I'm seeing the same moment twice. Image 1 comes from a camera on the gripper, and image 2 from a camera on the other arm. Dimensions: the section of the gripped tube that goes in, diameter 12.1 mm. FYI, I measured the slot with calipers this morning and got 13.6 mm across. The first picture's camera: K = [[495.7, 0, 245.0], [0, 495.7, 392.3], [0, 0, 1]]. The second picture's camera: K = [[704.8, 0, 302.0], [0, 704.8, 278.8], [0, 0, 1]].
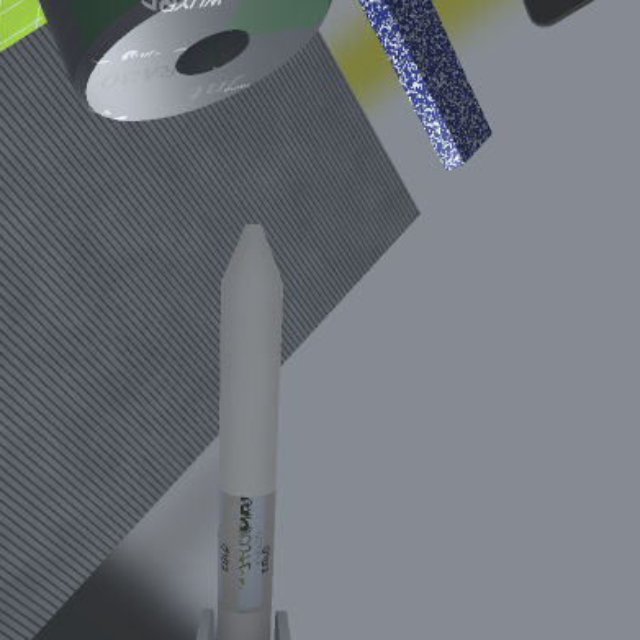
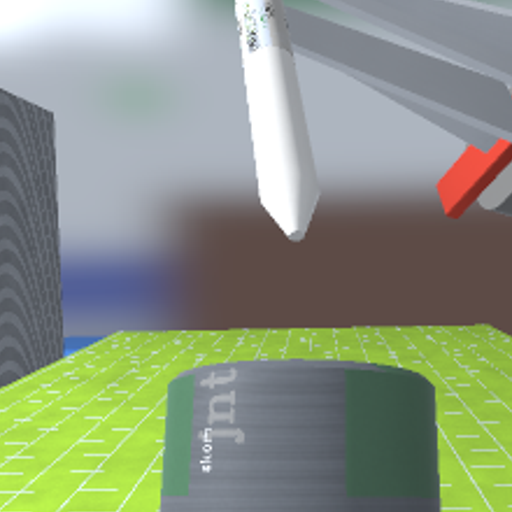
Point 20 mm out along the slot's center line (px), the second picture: (315,275)
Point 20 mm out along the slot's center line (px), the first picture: (251,172)
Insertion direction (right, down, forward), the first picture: [-0.34, -0.91, -0.23]
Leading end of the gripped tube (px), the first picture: (253,225)

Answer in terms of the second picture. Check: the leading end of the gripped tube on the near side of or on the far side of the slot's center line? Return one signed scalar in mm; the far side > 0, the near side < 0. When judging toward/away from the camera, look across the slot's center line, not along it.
1

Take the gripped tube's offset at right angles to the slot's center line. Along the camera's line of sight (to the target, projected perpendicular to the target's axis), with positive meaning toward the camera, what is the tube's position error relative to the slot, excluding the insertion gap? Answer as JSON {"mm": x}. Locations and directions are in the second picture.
{"mm": -1}
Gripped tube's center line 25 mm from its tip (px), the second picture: (282,147)

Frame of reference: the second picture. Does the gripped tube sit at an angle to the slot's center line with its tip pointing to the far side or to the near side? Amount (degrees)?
19.7 degrees to the near side

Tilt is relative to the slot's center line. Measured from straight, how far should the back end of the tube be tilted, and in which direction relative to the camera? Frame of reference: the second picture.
19.7°, toward the camera

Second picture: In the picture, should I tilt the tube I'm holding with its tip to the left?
Yes

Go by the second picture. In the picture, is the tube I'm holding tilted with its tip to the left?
No
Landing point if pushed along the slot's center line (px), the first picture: (199,66)
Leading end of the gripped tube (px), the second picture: (296,235)
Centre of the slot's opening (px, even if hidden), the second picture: (315,382)
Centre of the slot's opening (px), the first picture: (212,53)
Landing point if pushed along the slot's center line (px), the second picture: (295,383)

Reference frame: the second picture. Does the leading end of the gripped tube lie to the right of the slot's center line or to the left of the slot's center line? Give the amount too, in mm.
4 mm left

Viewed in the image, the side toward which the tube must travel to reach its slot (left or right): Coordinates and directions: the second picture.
Right
